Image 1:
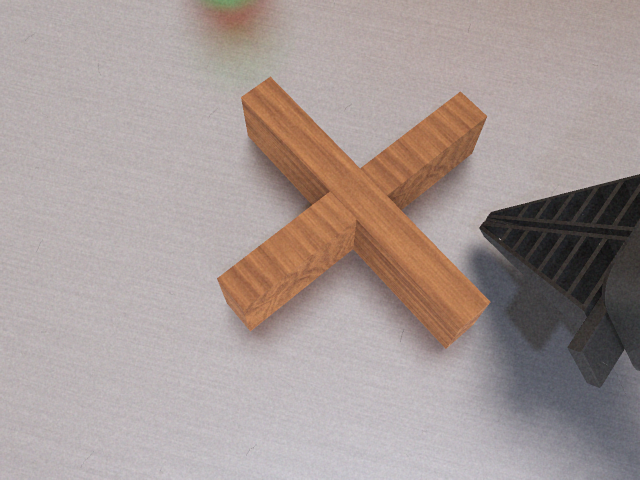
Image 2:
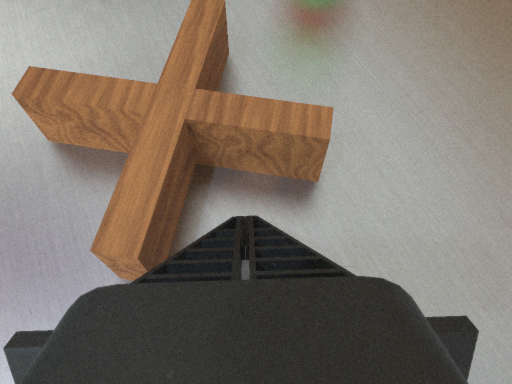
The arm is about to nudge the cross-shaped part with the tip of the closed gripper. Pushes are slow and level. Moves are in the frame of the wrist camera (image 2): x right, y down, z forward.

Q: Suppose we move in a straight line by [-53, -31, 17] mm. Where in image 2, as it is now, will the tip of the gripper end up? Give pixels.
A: [130, 151]

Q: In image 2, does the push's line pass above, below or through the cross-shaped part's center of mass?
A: Below it

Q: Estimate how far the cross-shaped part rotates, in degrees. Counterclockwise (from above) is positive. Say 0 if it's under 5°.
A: -28

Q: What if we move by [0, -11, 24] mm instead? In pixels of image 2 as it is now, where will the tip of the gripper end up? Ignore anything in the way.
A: [246, 194]

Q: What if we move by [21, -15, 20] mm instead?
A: [291, 186]
